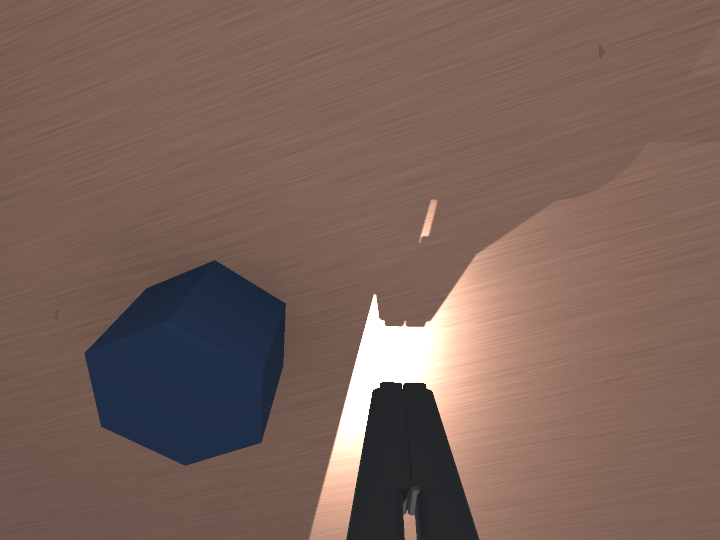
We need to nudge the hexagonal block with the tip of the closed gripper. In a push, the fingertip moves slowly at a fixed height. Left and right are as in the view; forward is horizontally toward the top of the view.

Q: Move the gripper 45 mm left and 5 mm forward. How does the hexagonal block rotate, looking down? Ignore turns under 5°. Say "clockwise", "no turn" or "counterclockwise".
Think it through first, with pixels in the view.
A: The push goes from (401, 396) to (246, 380).
In the view, it goes mostly left.
The center of mass is at (200, 360). Projected to the push's height, it's at (192, 374).
The push's line passes through the center of mass.
Pushing left, through the center of mass, slides it with almost no turn.
Answer: no turn

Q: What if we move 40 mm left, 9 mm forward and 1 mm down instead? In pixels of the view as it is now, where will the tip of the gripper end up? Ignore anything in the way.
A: (263, 366)

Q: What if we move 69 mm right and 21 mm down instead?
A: (607, 353)

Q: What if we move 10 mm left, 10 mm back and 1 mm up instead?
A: (368, 423)

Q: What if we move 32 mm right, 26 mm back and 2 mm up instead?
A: (500, 463)

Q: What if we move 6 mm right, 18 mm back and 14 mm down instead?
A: (415, 405)
